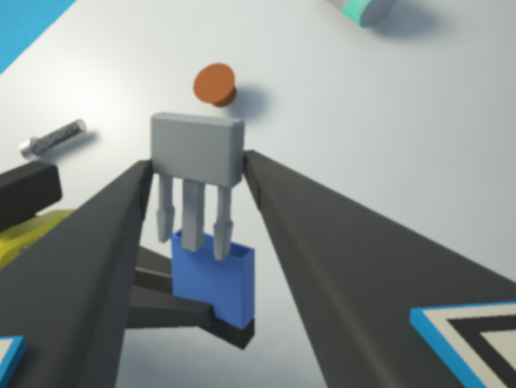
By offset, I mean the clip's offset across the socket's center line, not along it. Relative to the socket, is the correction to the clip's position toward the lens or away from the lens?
Away from the lens
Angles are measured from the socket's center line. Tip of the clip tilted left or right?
Left
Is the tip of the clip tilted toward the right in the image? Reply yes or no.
no
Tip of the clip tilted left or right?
Left
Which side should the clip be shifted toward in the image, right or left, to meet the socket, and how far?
Right, 7 mm
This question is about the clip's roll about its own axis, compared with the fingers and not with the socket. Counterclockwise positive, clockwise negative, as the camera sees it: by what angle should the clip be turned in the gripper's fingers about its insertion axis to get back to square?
29°
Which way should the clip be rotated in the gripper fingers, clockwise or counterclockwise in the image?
Counterclockwise
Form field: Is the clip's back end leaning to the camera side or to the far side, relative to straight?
The back end leans 2° to the far side.
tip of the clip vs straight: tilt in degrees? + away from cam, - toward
-2°
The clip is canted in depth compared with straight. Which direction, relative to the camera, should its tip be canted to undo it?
Away from the camera
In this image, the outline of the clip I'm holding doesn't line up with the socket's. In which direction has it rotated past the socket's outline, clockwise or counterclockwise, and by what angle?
Counterclockwise, 8°.
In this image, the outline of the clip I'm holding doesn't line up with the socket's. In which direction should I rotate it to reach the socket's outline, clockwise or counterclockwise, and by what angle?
Clockwise, 8°.
